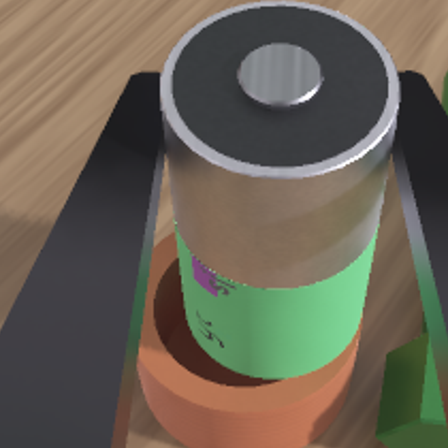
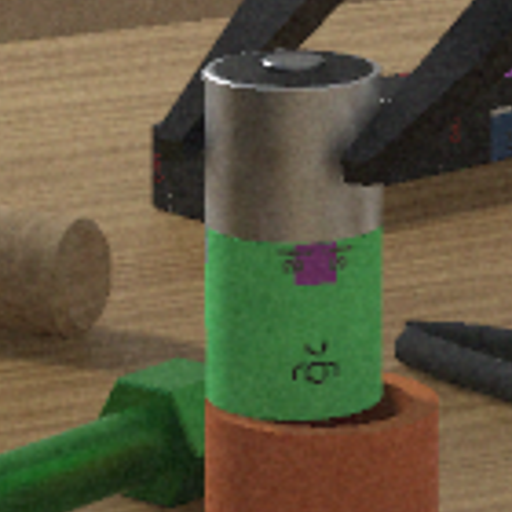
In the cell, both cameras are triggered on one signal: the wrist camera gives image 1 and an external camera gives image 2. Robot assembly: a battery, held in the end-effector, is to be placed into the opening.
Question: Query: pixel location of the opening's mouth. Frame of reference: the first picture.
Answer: [244, 306]
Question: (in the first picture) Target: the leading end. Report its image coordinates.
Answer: [273, 301]
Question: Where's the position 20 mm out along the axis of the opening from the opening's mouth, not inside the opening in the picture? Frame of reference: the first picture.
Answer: [242, 235]
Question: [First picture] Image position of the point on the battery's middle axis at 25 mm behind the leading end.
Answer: [276, 209]
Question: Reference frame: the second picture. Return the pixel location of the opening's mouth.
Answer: [321, 400]
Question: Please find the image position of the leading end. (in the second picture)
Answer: [293, 396]
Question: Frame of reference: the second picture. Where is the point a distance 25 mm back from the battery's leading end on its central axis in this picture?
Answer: [293, 233]
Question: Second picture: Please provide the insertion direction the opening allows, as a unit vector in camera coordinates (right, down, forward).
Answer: [0.02, 0.97, 0.26]
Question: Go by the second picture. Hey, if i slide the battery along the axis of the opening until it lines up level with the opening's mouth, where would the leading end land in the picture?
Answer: [293, 397]
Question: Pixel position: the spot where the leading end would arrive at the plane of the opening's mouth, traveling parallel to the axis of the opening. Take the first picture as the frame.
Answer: [273, 302]
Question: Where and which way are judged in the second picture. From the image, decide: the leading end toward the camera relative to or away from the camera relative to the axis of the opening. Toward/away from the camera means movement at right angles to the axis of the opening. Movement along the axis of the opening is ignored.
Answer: Away
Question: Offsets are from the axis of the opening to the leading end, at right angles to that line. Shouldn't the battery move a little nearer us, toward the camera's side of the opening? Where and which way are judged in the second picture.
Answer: Yes
